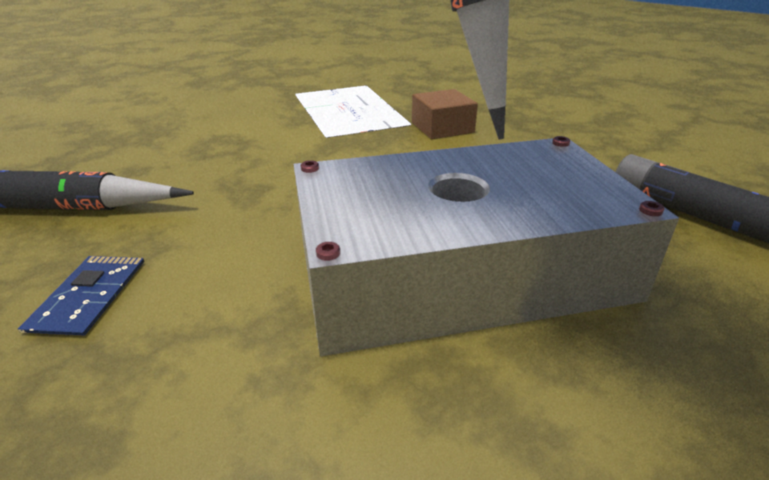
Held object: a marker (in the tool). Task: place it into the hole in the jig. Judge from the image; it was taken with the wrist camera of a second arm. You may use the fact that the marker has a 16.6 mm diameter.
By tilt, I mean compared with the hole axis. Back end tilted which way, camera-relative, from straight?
Away from the camera.
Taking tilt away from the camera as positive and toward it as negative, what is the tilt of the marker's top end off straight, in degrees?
+13°
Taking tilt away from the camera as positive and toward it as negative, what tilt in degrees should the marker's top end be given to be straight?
-13°
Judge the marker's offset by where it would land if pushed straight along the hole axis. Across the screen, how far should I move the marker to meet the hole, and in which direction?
11.5 mm to the left
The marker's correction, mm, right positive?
-11.5 mm
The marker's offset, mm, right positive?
11.5 mm
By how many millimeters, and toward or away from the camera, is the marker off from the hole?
6.8 mm toward the camera.
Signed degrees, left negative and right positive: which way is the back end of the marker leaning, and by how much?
-15°
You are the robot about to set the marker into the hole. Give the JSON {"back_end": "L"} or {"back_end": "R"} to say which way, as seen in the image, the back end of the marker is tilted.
{"back_end": "L"}
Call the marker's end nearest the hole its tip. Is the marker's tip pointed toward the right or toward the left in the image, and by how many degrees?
Toward the right, 15°
